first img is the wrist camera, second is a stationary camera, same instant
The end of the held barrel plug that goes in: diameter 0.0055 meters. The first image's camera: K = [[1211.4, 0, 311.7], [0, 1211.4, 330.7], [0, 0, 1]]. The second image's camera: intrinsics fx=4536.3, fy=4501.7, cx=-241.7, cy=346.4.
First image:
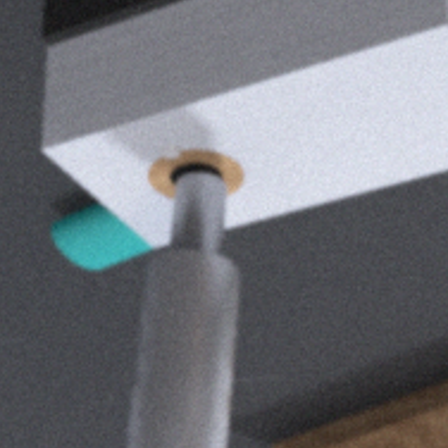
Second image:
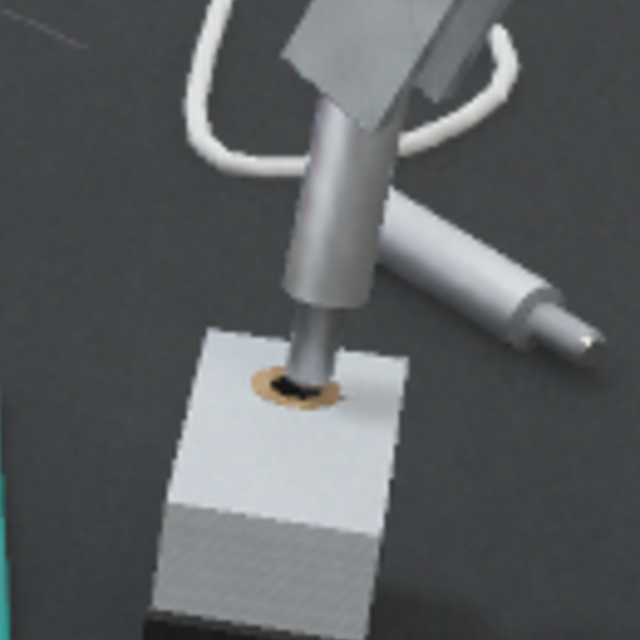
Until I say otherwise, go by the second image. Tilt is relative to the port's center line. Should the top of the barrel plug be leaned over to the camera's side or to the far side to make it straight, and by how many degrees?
To the camera's side, 4.6 degrees.

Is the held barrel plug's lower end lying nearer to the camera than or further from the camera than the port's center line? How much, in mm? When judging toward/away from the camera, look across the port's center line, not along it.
1 mm nearer

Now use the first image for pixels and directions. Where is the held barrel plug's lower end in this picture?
(202, 181)

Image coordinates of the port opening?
(196, 176)

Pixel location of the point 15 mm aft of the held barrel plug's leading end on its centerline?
(190, 307)

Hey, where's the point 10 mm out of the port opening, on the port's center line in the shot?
(197, 258)

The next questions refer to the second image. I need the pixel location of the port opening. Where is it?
(296, 388)

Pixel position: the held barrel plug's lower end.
(307, 382)

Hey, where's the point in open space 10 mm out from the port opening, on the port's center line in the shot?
(308, 308)

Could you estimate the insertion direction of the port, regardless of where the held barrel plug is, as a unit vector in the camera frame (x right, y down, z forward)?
[-0.08, 0.89, 0.45]

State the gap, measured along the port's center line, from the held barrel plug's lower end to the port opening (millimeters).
2

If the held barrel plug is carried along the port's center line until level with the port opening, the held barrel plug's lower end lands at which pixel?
(305, 394)

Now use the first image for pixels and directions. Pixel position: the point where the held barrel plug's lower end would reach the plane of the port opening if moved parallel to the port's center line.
(202, 168)
